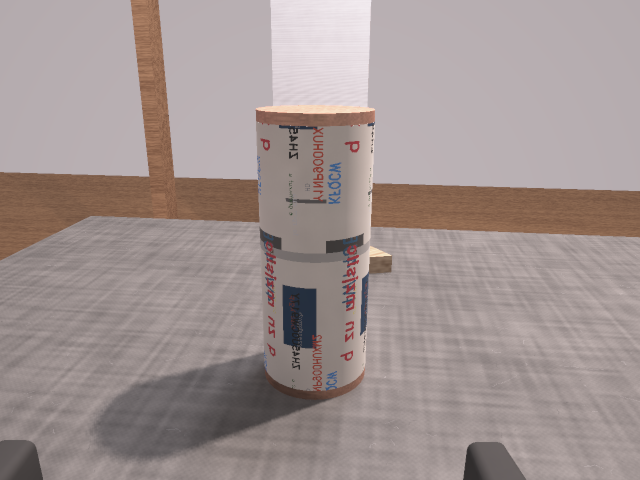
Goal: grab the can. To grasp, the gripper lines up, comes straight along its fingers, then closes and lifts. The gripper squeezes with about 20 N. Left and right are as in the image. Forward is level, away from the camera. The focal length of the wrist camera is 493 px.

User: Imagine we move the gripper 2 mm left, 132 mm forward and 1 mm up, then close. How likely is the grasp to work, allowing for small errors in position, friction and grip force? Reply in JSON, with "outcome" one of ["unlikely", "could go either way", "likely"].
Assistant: {"outcome": "could go either way"}
